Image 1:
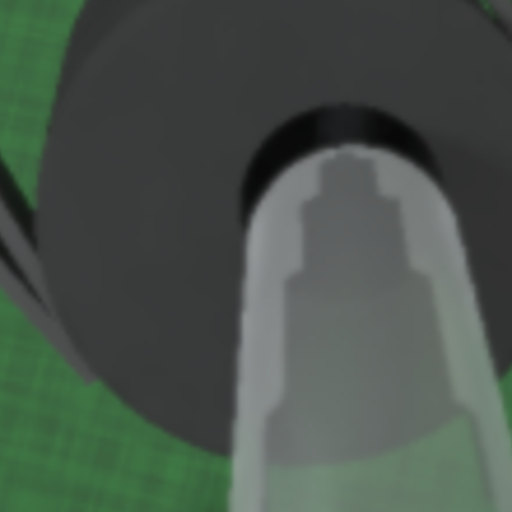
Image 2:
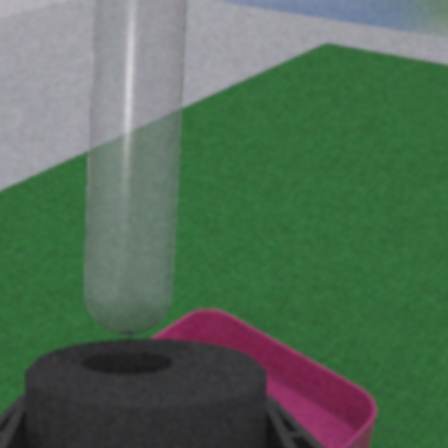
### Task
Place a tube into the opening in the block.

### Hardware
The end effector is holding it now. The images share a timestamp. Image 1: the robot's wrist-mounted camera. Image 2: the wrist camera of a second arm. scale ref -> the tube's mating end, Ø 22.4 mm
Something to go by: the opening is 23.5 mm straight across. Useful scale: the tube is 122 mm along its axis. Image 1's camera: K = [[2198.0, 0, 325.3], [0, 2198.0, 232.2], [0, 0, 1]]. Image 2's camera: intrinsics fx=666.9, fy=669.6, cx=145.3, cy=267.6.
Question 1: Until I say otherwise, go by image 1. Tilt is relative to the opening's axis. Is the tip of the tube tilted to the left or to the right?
The tip is tilted to the right.
